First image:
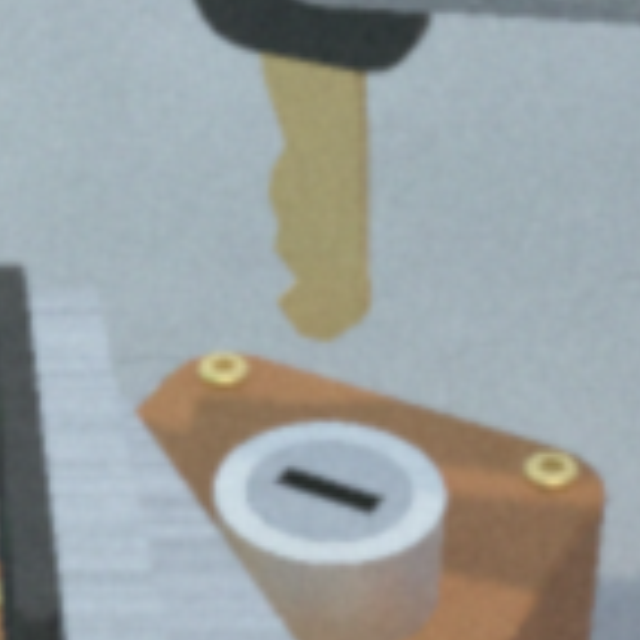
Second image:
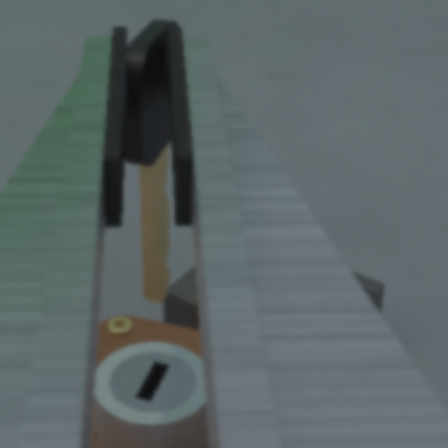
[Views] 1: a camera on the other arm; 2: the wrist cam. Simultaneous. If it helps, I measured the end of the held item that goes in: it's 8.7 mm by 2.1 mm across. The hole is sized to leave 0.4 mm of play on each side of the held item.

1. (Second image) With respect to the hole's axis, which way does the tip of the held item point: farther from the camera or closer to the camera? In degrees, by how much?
closer, 2°
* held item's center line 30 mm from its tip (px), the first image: [310, 23]
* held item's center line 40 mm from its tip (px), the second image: [152, 72]
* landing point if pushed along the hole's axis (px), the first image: [314, 482]
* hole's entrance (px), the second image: [152, 381]
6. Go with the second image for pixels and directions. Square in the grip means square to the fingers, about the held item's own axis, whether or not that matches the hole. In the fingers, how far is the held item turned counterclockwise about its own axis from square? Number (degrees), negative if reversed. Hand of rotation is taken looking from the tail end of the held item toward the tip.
-19
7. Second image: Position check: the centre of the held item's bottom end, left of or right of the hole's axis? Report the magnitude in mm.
right, 1 mm
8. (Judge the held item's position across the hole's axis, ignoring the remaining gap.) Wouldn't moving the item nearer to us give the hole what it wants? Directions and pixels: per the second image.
Yes
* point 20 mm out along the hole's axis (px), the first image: [335, 302]
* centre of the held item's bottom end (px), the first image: [318, 333]
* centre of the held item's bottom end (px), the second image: [158, 298]
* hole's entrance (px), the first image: [329, 490]
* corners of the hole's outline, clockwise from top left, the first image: [287, 466], [385, 497], [371, 515], [273, 483]
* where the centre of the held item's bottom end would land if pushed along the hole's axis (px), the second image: [158, 375]
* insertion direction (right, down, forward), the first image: [0.04, 0.82, 0.57]
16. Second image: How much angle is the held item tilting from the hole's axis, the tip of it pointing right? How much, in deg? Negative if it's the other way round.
1
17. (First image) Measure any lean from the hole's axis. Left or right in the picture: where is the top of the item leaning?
Left
